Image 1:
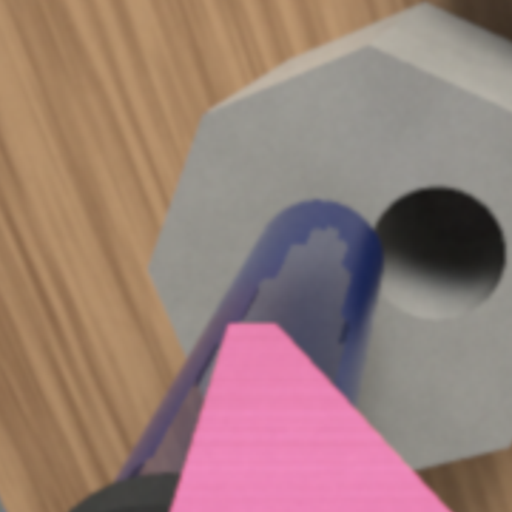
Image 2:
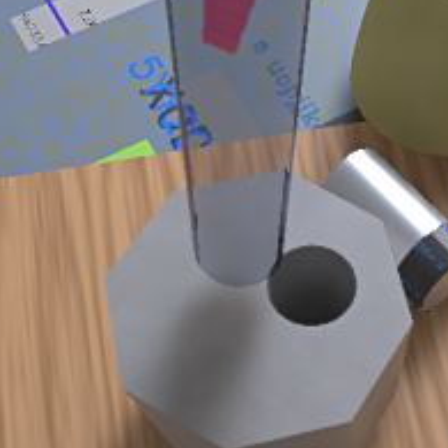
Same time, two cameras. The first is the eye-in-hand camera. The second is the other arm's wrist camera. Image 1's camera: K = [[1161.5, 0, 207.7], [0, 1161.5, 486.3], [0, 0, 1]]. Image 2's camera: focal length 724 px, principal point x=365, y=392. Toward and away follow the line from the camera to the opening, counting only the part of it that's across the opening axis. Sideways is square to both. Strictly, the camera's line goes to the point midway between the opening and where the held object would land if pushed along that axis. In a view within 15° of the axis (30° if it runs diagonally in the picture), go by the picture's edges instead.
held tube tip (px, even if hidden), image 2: x=238, y=249
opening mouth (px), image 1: x=436, y=254
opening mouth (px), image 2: x=312, y=284
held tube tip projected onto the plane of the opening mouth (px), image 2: x=244, y=272
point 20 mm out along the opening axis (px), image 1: x=421, y=286
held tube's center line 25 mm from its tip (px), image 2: x=238, y=198

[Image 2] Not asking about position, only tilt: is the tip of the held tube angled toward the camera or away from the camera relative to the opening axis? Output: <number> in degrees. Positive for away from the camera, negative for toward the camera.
0.0

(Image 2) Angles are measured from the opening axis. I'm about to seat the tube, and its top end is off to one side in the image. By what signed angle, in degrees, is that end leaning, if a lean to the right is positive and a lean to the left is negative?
7.4°

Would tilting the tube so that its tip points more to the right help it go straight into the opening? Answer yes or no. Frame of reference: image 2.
yes
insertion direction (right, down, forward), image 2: [-0.04, 0.31, 0.95]
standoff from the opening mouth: 14.1 mm
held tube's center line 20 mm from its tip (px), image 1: x=307, y=293
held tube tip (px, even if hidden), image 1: x=318, y=263
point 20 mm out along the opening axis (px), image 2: x=309, y=252
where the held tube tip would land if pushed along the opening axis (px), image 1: x=334, y=243
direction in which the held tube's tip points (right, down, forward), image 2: [-0.16, 0.33, 0.93]

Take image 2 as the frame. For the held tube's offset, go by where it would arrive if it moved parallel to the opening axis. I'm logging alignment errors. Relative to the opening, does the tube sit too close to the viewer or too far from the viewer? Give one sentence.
It sits too far from the viewer.

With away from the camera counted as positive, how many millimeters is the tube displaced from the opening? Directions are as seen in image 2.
7.7 mm

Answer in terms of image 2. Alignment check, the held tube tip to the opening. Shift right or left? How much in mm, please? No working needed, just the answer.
19.6 mm right

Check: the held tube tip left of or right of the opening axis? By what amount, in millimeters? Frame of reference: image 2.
19.6 mm left
